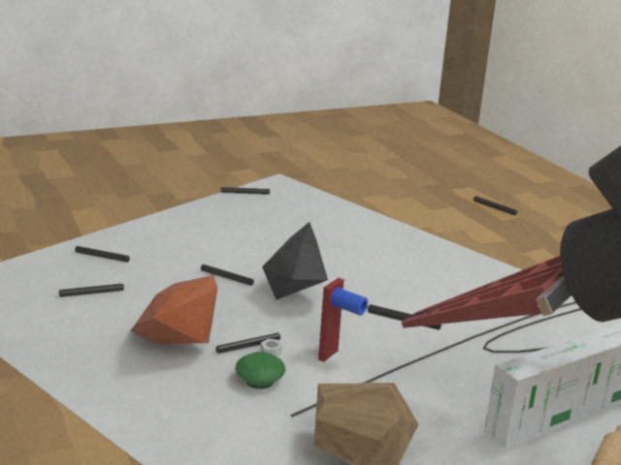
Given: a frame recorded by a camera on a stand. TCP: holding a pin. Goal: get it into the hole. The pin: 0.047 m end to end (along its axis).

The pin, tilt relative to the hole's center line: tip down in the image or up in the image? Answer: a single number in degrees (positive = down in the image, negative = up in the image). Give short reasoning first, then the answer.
Tip at (368, 308)
30 mm back along its center line: (413, 319)
If it were straight, that would be at (410, 323)
The difference has a component of 5.4 px up in the image
At about 1.63 px/mm, that's 5.4 / 1.63 = 3.3 mm
Its back end leans asin(3.3 / 30) = 6° that way, so its tip points down in the image
Final answer: +6
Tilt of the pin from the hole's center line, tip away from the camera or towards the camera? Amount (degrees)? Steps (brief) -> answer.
If it were straight, the pin would be seen about 66° from end-on
It's seen about 74° from end-on
Its back end leans 74 - 66 = 8° away from the camera, so its tip points towards the camera
Final answer: towards, 8°
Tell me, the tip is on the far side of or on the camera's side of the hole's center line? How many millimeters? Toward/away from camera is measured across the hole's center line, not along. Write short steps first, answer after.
Tip at (368, 308), hole at (363, 306)
Gap along the axis ≈ 12.0 mm
Pushed straight in, it lands at (352, 302)
Its miss has a component of 12.4 px towards the camera
Scale that way ≈ 0.66 px/mm
Offset = 12.4 / 0.66 = 18.8 mm
Final answer: camera's side, 18.8 mm
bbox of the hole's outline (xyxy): [360, 301, 366, 312]
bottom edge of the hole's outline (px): (361, 312)
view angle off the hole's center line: 65°
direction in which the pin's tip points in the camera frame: [-0.92, -0.20, 0.35]
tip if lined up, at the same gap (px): (379, 312)
